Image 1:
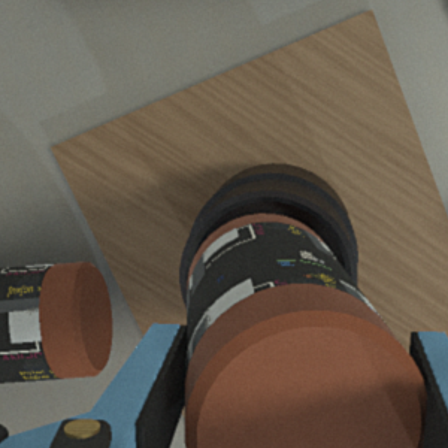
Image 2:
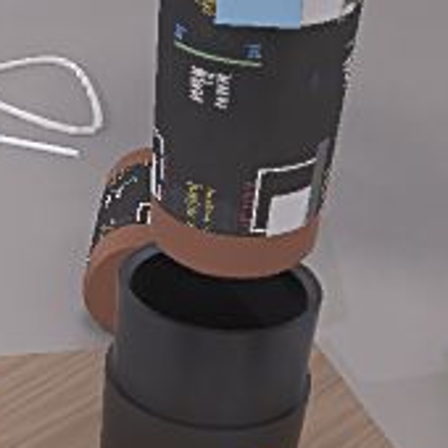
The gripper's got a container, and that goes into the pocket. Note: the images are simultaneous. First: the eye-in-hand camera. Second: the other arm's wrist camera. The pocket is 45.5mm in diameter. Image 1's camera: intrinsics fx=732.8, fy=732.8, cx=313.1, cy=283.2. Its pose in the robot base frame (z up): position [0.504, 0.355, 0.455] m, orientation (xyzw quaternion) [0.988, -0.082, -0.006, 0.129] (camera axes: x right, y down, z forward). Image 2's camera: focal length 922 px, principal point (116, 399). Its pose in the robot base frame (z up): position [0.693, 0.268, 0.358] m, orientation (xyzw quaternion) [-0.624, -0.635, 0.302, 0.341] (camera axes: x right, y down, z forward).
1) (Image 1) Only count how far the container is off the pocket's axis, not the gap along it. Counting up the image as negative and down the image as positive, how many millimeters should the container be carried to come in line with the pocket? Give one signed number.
+1 mm
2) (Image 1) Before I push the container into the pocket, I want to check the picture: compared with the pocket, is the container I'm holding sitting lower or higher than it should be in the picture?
higher
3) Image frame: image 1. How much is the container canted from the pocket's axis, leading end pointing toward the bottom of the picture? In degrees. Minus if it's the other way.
-1
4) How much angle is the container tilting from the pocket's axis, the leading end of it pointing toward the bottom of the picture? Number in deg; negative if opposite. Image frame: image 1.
-1
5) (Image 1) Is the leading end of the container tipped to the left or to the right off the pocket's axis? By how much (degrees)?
9° left
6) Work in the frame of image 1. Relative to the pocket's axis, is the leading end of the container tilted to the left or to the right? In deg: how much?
9° left
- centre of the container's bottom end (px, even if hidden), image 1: (262, 285)
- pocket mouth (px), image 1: (268, 279)
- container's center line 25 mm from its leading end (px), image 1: (272, 314)
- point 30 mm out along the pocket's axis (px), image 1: (262, 309)
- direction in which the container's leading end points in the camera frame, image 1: [-0.16, -0.28, 0.95]
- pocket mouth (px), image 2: (219, 280)
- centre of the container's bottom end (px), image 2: (232, 233)
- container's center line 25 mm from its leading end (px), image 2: (242, 142)
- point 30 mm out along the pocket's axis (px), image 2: (235, 168)
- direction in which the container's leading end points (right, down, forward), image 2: [-0.01, 0.72, 0.70]
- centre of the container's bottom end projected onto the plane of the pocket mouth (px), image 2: (225, 279)
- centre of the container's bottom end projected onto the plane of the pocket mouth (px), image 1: (265, 274)
